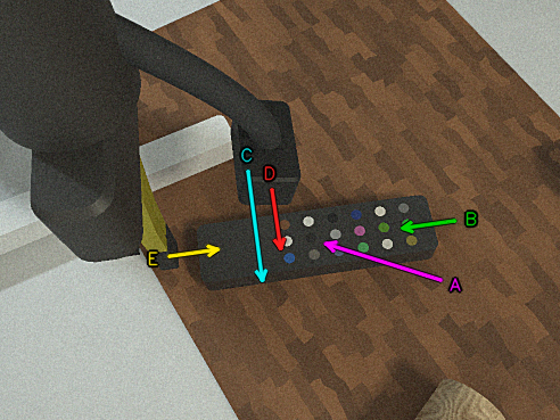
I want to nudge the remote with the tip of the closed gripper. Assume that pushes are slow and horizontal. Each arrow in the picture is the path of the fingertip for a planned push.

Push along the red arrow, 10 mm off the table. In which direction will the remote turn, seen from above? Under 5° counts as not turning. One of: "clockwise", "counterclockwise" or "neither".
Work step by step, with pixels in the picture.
The push goes from (271, 189) to (280, 248).
In the picture, it goes mostly down.
The center of mass is at (317, 242).
The push's line passes left of the center of mass.
Pushing down, left of the center of mass, turns it counterclockwise.
Answer: counterclockwise
